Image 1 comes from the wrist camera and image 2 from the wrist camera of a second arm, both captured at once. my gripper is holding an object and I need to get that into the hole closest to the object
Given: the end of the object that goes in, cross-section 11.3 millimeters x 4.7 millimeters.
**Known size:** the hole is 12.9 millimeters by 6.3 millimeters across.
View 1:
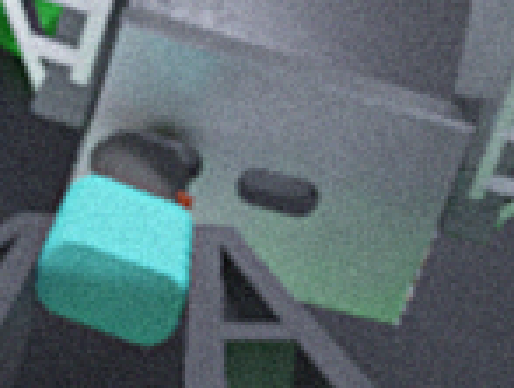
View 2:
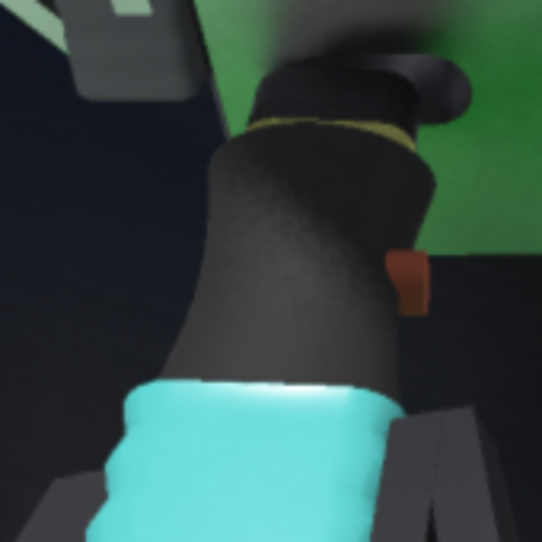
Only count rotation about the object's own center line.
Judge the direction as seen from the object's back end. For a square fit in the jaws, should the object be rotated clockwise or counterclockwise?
counterclockwise
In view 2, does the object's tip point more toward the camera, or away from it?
away
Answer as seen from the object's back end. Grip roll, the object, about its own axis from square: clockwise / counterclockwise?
clockwise
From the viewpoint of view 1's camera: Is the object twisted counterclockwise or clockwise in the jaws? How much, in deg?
19 degrees clockwise
